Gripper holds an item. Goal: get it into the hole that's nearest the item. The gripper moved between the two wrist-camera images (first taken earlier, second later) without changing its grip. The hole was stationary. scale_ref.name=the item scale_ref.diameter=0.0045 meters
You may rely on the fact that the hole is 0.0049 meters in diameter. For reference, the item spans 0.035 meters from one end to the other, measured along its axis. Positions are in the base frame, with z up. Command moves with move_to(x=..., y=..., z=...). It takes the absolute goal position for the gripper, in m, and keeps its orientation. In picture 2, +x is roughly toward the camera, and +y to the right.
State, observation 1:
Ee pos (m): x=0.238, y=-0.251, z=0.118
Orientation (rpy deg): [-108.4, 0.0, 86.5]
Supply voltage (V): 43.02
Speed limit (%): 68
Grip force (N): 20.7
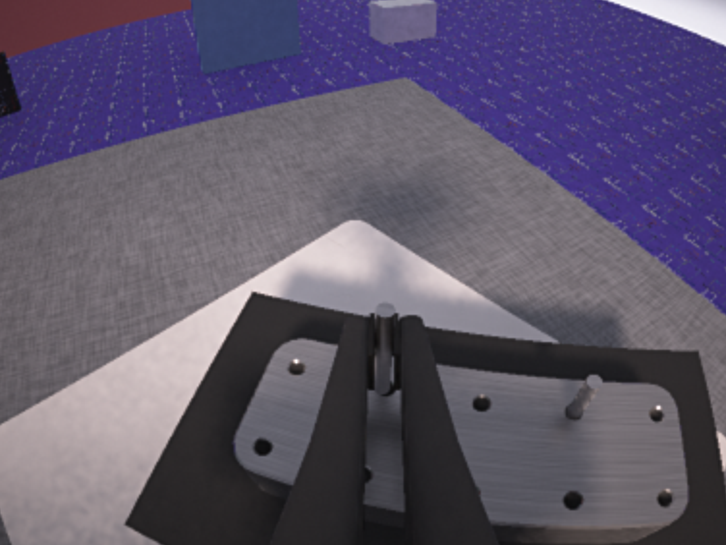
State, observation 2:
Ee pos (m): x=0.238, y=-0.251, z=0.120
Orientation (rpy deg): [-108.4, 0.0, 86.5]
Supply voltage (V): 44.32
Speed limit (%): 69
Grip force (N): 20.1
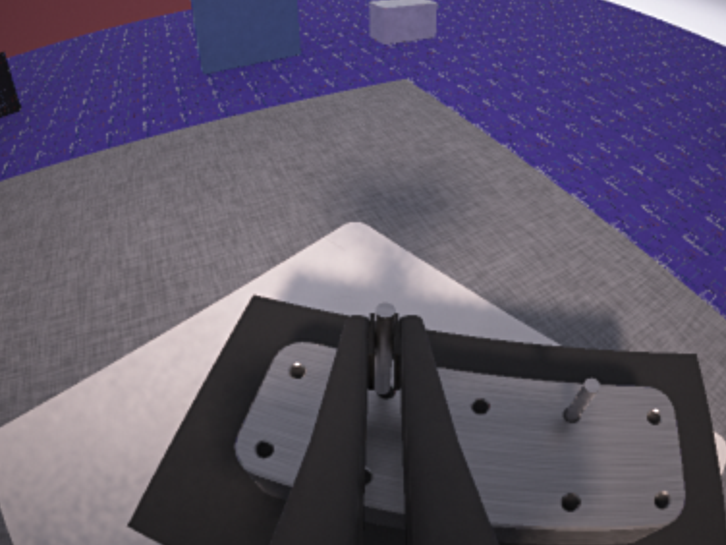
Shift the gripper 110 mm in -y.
move_to(x=0.238, y=-0.361, z=0.120)
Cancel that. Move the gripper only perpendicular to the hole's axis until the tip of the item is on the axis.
move_to(x=0.237, y=-0.250, z=0.120)
